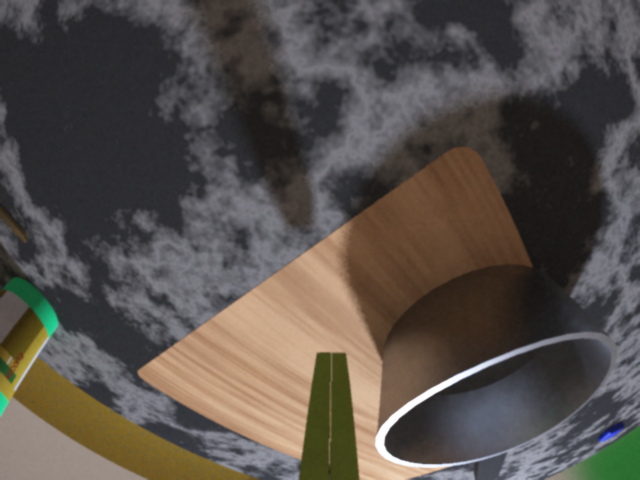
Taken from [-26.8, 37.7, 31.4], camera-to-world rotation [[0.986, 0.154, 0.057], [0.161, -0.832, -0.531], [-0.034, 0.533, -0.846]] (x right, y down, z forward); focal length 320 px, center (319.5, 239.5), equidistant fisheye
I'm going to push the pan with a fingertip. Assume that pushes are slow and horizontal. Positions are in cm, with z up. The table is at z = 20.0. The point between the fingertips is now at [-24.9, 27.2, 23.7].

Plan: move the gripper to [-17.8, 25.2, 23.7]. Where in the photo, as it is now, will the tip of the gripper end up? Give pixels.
[461, 392]

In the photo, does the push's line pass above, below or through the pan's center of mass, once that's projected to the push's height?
Through it

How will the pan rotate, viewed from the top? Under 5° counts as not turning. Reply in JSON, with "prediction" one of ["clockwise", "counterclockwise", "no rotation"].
{"prediction": "no rotation"}

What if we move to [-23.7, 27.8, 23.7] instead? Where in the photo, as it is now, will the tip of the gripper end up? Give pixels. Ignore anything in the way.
[363, 356]

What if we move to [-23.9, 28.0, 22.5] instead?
[357, 331]

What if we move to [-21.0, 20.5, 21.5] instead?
[373, 400]

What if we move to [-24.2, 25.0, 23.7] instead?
[337, 390]
